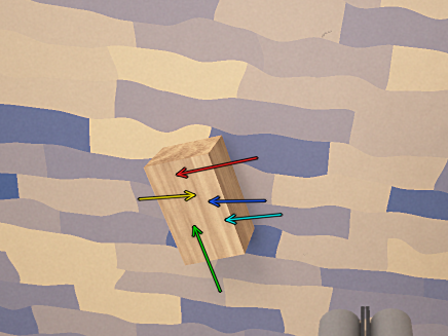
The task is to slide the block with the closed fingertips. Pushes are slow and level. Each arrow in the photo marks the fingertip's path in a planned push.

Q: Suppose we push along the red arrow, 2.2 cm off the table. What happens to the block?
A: It slides, and turns counterclockwise by about 45° (seen from above).

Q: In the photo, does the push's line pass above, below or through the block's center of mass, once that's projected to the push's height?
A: Above it

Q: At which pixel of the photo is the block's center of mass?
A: [203, 200]

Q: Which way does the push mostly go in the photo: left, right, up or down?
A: left
